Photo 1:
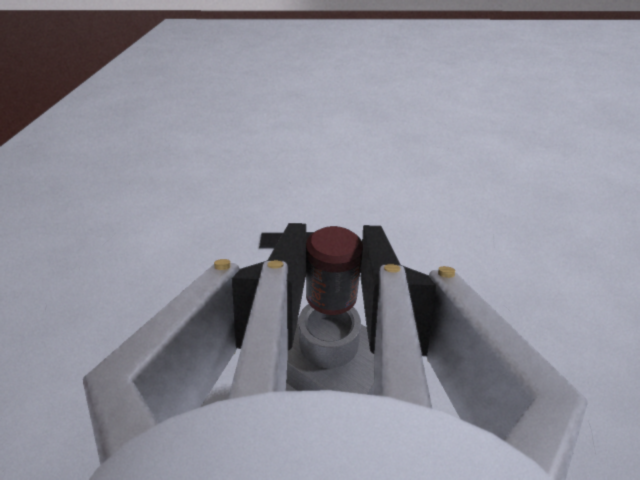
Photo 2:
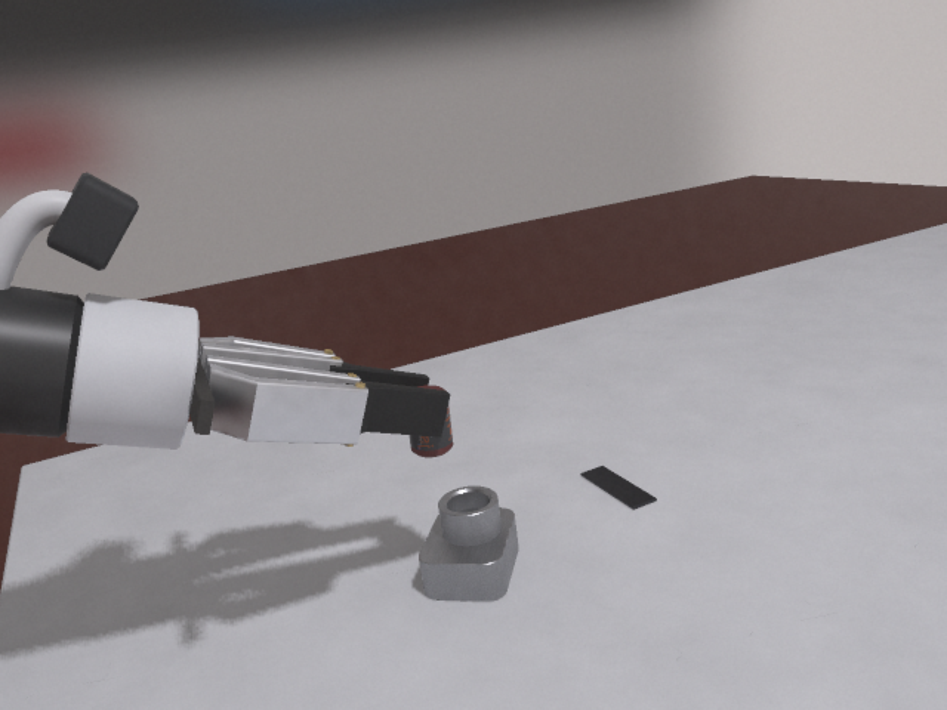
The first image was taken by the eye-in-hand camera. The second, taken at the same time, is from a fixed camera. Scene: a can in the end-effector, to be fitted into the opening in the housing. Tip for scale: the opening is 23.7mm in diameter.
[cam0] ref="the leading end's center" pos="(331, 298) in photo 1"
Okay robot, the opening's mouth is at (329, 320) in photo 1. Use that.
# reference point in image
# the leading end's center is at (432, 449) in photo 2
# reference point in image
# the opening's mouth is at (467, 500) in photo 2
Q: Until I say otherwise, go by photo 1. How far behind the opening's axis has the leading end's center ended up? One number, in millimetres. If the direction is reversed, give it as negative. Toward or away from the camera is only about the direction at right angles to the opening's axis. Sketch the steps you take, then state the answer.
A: Photo 1: leading end at (331, 298), opening at (329, 320)
Photo 2: leading end at (432, 449), opening at (467, 500)
Let g be the gap along the axis, d the offset away from photo 1's camera, and s the offset to the right in photo 1
s ≈ 0.5 mm
In photo 1 it looks 9.8 mm out along the axis: 0.62 g + 0.78 d = 9.8
In photo 2 it looks 28.6 mm out along the axis: 0.88 g + 0.16 d - 0.45 s = 28.6
Solving: g = 35.6 mm, d = -15.7 mm
So: -15.7
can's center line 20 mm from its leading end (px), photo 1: (333, 264)
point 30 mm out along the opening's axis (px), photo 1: (330, 281)
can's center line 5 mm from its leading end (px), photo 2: (431, 441)
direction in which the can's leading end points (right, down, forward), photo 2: [0.09, 0.94, 0.33]
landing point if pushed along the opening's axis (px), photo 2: (441, 509)
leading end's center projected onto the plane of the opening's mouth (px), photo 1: (329, 346)
